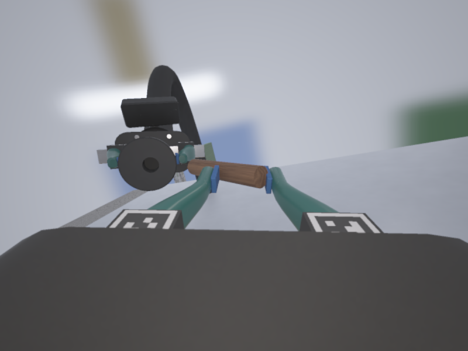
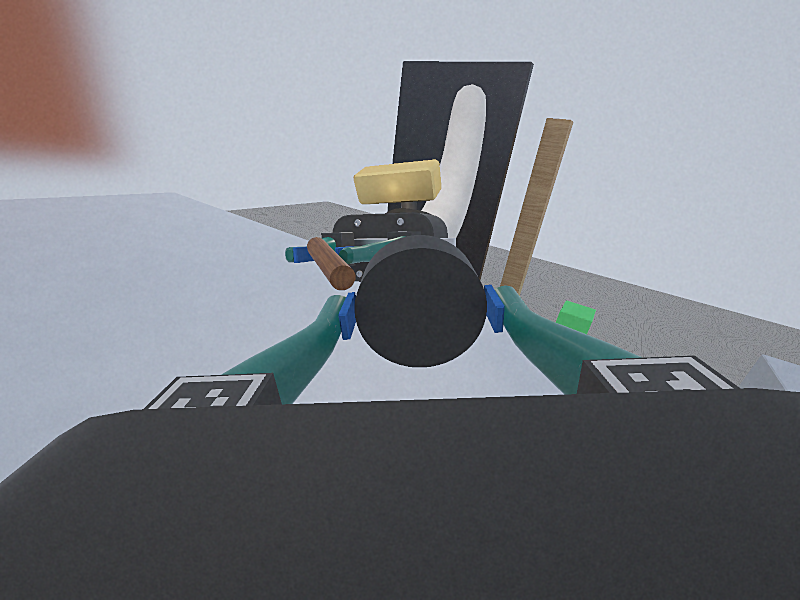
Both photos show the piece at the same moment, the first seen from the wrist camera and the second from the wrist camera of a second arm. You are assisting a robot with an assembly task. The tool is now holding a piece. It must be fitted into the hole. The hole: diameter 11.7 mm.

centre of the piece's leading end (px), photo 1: [194, 166]
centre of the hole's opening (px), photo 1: [150, 165]
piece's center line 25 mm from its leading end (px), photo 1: [217, 170]
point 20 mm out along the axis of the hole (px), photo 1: [148, 169]
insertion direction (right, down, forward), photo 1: [-0.32, -0.20, 0.93]
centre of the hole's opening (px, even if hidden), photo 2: [414, 291]
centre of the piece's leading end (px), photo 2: [342, 278]
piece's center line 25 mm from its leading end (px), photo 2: [329, 262]
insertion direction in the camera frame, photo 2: [-0.02, 0.41, -0.91]
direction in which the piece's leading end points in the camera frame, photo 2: [0.39, 0.37, -0.84]
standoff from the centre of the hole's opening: 21 mm
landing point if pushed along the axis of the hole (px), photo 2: [332, 298]
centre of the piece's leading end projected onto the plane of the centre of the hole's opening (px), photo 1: [191, 163]
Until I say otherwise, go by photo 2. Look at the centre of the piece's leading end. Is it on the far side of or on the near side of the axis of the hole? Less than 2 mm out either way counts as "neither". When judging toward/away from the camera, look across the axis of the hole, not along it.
far side
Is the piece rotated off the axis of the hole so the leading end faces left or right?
right
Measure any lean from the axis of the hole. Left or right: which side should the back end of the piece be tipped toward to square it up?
Right
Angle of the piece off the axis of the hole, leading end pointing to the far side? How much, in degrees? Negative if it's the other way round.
-7
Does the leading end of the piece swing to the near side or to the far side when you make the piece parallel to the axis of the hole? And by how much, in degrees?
7° to the far side
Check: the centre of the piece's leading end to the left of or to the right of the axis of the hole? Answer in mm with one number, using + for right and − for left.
-28
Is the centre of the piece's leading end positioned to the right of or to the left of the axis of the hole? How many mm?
28 mm left
